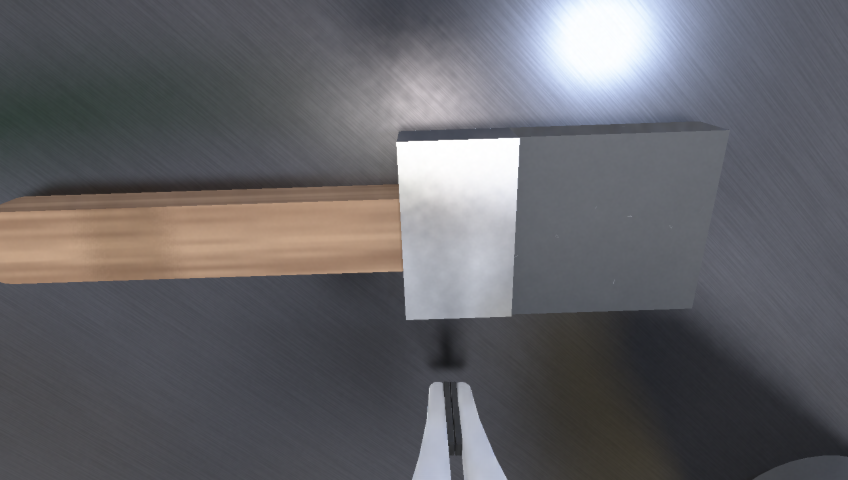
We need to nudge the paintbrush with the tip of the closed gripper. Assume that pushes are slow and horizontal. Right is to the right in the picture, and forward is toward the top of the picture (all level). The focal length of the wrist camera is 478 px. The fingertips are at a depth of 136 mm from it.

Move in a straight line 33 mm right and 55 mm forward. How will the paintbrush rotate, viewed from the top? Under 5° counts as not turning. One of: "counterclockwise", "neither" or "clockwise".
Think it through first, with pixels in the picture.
The push goes from (449, 387) to (592, 202).
In the picture, it goes mostly up.
The center of mass is at (408, 227).
The push's line passes right of the center of mass.
Pushing up, right of the center of mass, turns it counterclockwise.
Answer: counterclockwise
